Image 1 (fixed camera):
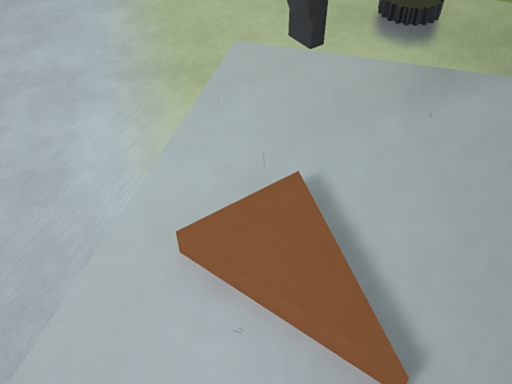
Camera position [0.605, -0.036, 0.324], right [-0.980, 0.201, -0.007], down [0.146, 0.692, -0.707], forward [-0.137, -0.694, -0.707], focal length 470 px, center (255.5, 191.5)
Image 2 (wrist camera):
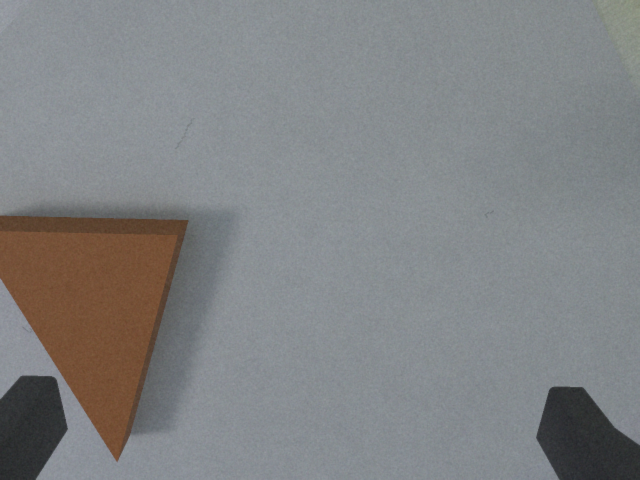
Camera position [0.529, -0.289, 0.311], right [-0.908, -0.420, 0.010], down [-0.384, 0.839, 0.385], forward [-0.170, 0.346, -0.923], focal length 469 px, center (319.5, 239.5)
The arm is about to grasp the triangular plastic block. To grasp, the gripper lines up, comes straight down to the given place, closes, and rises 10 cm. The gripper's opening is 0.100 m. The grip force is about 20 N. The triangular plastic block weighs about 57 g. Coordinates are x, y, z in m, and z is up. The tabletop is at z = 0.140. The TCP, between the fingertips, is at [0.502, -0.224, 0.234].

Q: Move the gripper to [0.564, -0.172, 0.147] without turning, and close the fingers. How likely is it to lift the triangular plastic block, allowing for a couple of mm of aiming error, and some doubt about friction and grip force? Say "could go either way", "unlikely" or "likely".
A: likely
